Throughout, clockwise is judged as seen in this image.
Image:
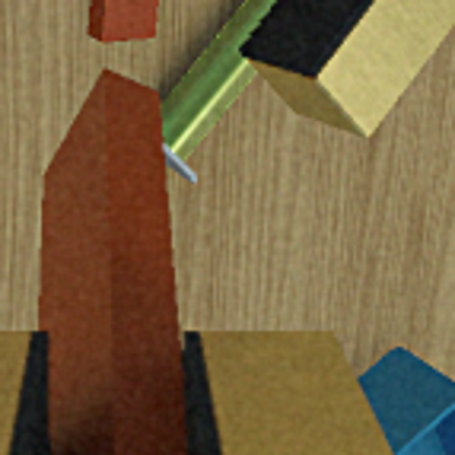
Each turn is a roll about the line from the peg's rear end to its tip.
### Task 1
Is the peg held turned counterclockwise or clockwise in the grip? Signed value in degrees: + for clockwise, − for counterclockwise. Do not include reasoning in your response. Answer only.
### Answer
27
